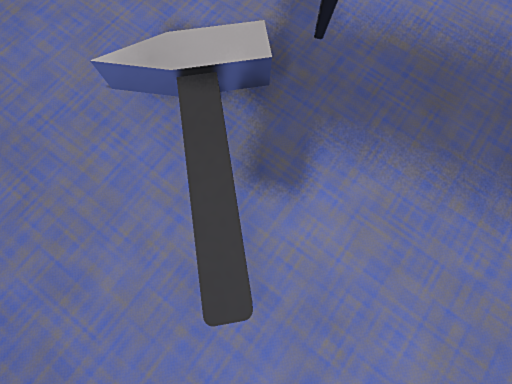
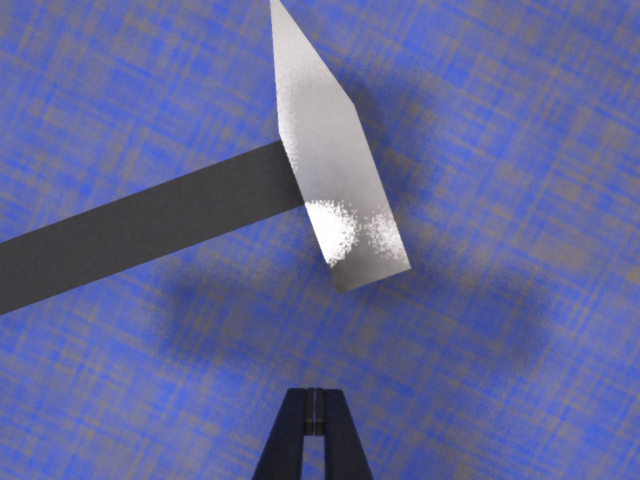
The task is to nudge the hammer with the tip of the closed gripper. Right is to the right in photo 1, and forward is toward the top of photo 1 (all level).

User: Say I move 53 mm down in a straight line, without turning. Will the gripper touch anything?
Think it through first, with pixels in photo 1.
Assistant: Path of the gripper's tip: (320, 27) to (301, 92)
Height above the table: 63 mm to 9 mm
Nothing is in the way.
Answer: No
